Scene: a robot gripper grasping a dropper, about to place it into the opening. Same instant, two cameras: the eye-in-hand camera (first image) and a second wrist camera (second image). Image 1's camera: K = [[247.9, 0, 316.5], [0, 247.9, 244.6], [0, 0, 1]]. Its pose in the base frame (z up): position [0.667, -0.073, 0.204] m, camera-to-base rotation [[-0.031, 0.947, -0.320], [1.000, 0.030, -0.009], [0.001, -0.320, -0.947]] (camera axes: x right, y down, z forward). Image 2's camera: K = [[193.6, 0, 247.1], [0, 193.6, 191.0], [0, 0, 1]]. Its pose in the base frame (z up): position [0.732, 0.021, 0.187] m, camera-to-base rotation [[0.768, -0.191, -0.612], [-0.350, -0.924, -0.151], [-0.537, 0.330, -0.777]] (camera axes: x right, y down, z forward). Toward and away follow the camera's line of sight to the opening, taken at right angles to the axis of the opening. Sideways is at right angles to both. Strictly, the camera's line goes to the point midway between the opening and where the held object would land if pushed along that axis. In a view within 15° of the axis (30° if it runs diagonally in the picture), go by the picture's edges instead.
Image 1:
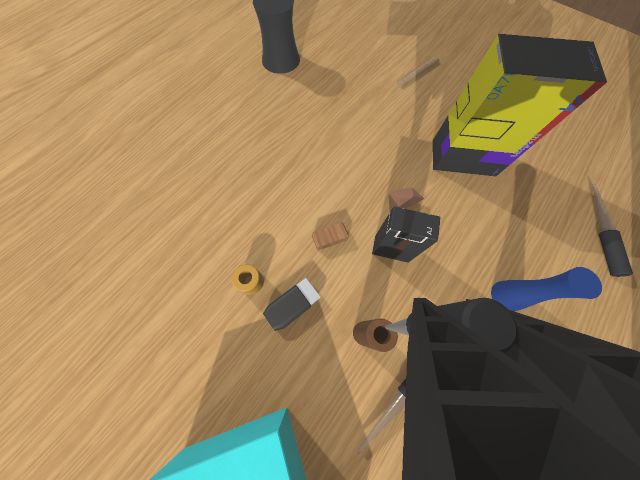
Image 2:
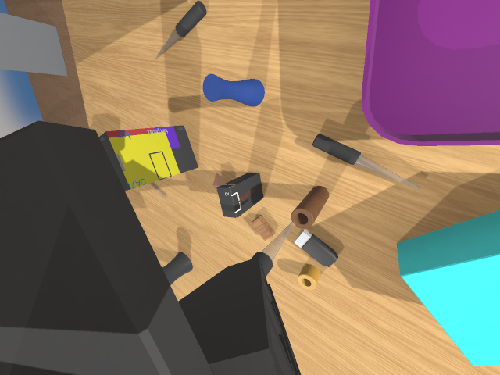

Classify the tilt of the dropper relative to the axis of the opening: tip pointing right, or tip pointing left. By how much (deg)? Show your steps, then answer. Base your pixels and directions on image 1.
Tip at (386, 327)
50 mm back along its center line: (424, 326)
If it were straight, that would be at (424, 326)
The difference has a component of 0.0 px left
At about 2.85 px/mm, that's 0.0 / 2.85 = 0.0 mm
Its back end leans asin(0.0 / 50) = 0° that way
So: 0°
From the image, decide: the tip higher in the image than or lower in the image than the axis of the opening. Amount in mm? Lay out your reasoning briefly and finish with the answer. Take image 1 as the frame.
Tip at (386, 327), opening at (382, 334)
Gap along the axis ≈ 6.7 mm
Pushed straight in, it lands at (383, 327)
Its miss has a component of 7.6 px toward the top of the picture
Scale that way ≈ 1.88 px/mm
Offset = 7.6 / 1.88 = 4.0 mm
So: 4.0 mm higher
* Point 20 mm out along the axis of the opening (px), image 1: (392, 335)
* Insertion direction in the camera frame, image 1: [0.00, 0.32, 0.95]
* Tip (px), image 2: (293, 222)
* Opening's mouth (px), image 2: (301, 218)
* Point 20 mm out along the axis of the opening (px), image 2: (292, 231)
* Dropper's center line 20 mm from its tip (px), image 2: (283, 235)
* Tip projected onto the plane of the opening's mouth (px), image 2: (296, 218)
